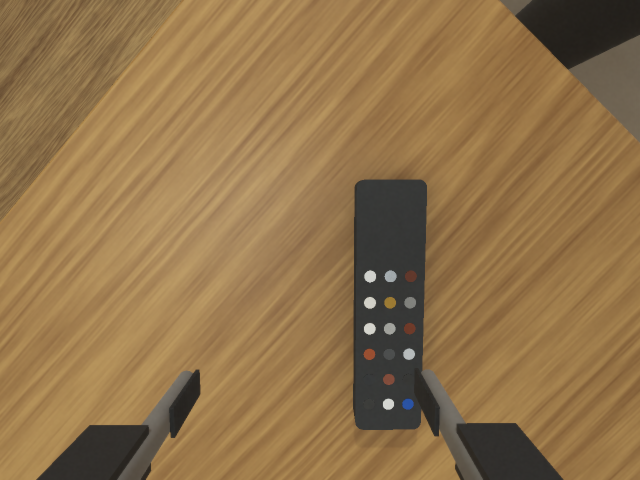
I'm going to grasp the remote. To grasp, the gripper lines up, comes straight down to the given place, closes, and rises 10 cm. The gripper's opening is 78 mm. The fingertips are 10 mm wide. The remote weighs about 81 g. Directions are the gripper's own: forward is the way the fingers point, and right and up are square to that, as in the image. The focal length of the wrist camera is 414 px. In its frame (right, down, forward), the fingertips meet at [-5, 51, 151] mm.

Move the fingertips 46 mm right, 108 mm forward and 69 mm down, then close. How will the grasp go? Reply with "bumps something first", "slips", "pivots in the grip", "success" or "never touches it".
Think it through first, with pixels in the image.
Open fingertips: [324, 406] and [445, 405]
Their height above the table: 6 mm
Way in: clear.
The fingers overlap it by 11 mm from their tips.
Width at the pads: 40 mm
Once gripped, the pads press on it head-on.
Weight: about 81 g
Center of mass: [387, 305], 67 mm horizontally from the middle of where it's gripped
The pads can hold that.
Answer: success

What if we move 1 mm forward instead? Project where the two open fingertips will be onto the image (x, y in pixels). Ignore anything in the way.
[201, 379] and [413, 378]

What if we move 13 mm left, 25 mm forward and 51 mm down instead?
[192, 465] and [370, 464]

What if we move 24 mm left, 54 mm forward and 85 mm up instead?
[174, 157] and [340, 156]

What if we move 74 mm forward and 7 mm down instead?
[239, 332] and [383, 331]

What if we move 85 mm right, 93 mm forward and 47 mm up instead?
[391, 228] and [527, 228]

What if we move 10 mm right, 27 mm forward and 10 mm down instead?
[243, 375] and [423, 374]
